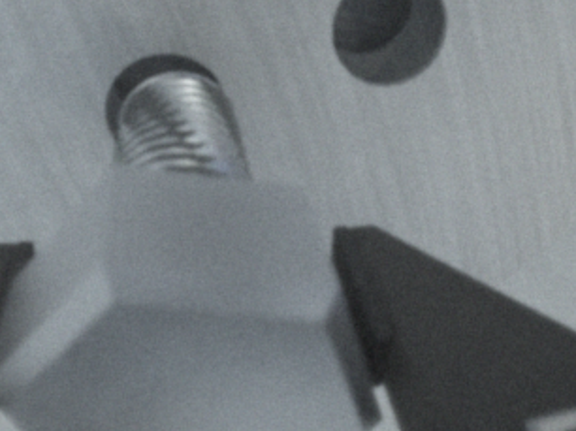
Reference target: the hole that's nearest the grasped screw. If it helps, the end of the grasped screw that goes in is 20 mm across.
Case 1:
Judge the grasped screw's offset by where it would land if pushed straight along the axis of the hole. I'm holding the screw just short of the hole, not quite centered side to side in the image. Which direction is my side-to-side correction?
Leftward.

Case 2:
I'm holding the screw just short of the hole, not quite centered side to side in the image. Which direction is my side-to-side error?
Rightward.

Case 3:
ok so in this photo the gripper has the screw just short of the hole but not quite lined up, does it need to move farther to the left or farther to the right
farther to the left

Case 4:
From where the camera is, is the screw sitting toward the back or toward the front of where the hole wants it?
front

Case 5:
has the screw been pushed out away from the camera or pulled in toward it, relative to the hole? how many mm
pulled in toward the camera, 1.4 mm
